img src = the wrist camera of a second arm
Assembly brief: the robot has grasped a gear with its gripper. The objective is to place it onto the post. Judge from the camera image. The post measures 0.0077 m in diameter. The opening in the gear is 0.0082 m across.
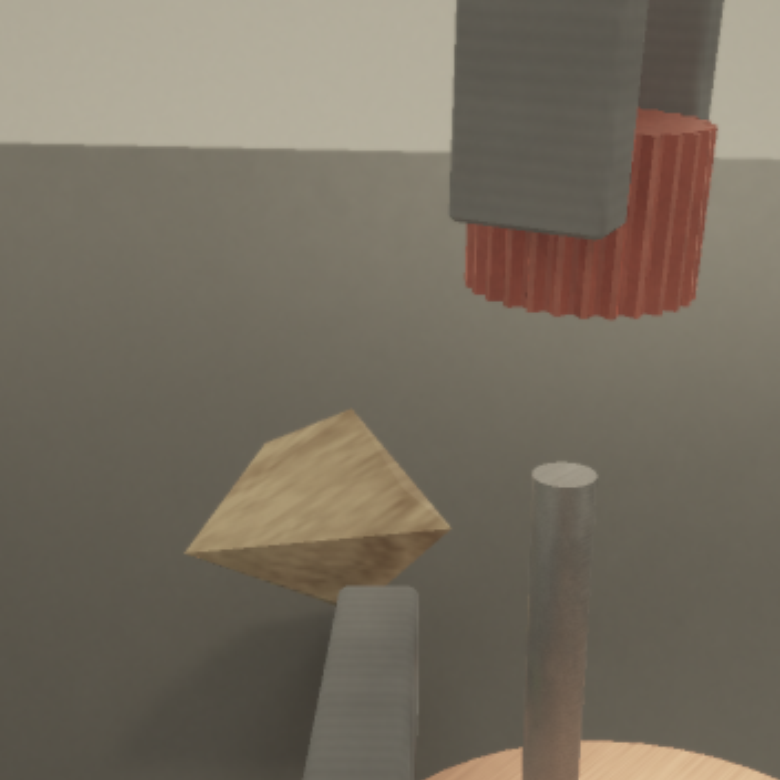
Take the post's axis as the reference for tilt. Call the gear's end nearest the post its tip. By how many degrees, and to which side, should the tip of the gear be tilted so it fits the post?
2° to the right
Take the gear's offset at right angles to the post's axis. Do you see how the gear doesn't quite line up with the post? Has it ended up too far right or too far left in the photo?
It's ended up too far right.
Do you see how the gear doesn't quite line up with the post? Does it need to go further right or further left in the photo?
It needs to go further left.
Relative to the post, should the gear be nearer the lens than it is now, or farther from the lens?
Nearer
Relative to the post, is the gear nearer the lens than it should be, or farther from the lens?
Farther
